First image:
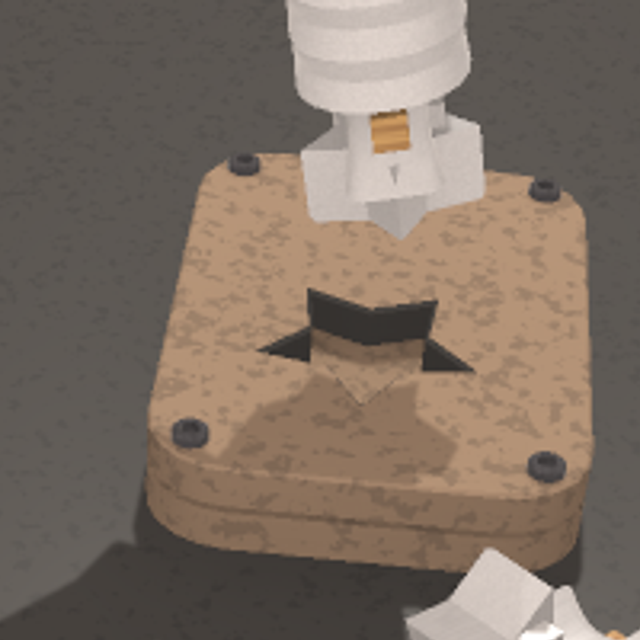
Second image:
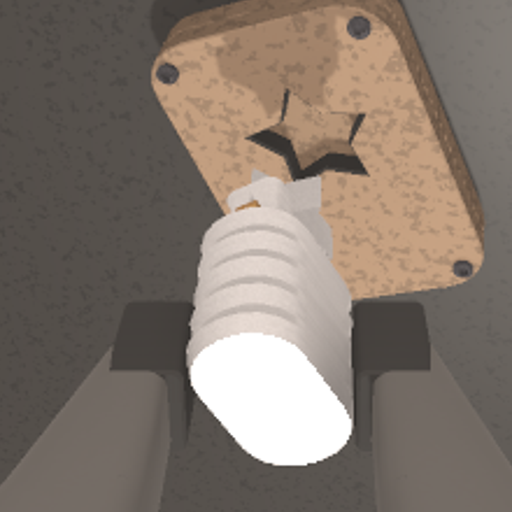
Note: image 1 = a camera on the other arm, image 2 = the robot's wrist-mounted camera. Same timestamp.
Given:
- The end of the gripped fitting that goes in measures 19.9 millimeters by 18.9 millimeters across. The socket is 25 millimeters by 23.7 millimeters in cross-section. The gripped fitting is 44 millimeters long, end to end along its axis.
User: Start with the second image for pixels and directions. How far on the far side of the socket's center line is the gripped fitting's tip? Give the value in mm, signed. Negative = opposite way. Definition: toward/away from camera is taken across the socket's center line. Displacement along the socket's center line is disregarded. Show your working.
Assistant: The second image: tip at (280, 207), socket at (312, 142)
The first image: tip at (395, 196), socket at (367, 342)
Let g be the gap along the axis, d the offset away from the second image's camera, and s the offset to the right in the second image
s ≈ -2.6 mm
In the second image it looks 13.0 mm out along the axis: 0.66 g + 0.75 d + 0.01 s = 13.0
In the first image it looks 1.5 mm across the axis (right is positive): 0.56 d - 0.83 s = 1.5
Solving: g = 21.1 mm, d = -1.2 mm
So: -1.2
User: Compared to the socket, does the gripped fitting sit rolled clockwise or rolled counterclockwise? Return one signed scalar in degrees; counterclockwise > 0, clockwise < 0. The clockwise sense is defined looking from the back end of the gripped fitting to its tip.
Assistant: 6
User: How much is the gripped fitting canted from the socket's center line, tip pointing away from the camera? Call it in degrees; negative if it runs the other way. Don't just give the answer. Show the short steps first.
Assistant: Tip at (280, 207)
30 mm back along its center line: (275, 329)
If it were straight, that would be at (244, 338)
The difference has a component of 15.0 px closer to the camera
At about 4.0 px/mm, that's 15.0 / 4.0 = 3.8 mm
Its back end leans asin(3.8 / 30) = 7° that way, so its tip points farther from the camera
So: 7
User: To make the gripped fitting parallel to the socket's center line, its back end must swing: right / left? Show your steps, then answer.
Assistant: Tip at (280, 207)
30 mm back along its center line: (275, 329)
If it were straight, that would be at (244, 338)
The difference has a component of 27.8 px right
At about 6.34 px/mm, that's 27.8 / 6.34 = 4.4 mm
Its back end leans asin(4.4 / 30) = 8° that way, so its tip points left
So: left
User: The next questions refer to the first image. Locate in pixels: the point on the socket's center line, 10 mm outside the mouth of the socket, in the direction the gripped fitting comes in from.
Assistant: (375, 269)
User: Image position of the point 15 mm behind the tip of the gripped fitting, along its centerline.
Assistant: (382, 74)
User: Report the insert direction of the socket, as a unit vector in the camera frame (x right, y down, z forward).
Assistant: [-0.04, 0.73, 0.68]
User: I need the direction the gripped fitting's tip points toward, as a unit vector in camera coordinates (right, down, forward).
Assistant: [0.15, 0.72, 0.68]
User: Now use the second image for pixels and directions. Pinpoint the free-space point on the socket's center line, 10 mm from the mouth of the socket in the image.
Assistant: (303, 175)
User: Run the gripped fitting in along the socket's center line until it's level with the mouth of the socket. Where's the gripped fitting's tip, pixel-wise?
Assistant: (301, 134)
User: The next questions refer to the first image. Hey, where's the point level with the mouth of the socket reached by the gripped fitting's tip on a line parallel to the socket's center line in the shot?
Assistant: (379, 353)
